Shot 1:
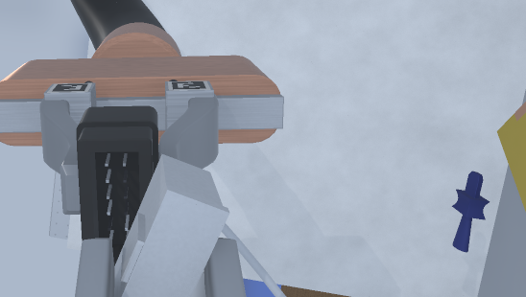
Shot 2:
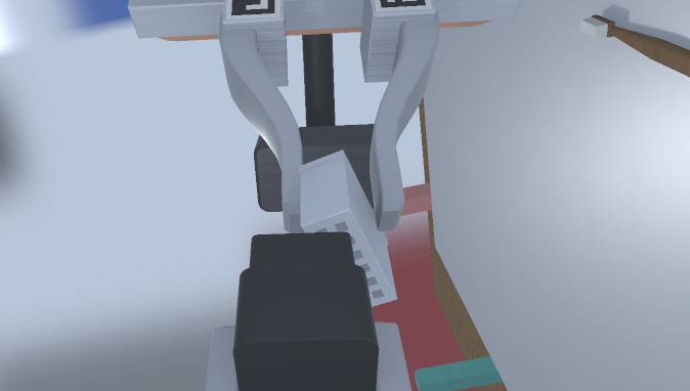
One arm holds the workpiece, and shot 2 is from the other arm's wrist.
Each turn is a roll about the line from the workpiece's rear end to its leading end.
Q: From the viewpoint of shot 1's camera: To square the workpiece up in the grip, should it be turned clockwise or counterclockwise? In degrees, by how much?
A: Counterclockwise, 22.8°
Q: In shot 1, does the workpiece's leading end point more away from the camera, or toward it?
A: Away
